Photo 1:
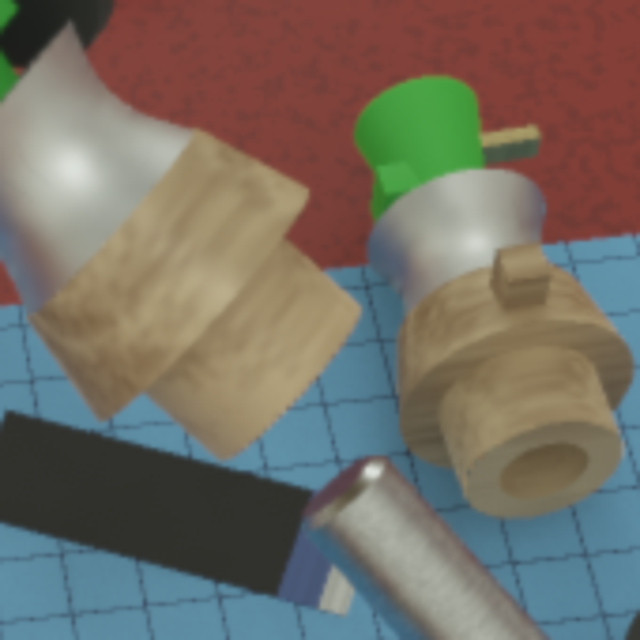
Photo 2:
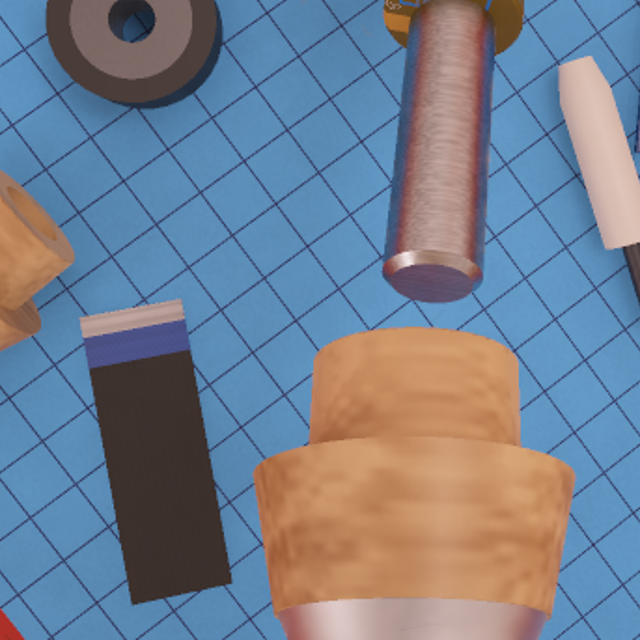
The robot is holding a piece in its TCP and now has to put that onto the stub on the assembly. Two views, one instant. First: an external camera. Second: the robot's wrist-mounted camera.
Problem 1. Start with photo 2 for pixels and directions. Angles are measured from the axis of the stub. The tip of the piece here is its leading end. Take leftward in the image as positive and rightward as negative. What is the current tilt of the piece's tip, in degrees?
4°
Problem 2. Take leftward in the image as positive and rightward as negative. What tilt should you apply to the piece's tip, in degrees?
-4°
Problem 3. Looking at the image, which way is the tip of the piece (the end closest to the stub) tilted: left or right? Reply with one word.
left
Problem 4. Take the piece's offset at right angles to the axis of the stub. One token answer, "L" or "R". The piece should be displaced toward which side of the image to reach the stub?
R
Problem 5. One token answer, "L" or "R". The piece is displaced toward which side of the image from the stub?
L
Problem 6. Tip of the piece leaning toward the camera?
Yes
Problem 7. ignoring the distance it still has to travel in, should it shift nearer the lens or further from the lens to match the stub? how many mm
further from the lens, 4.4 mm
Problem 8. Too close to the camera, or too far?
Too close.
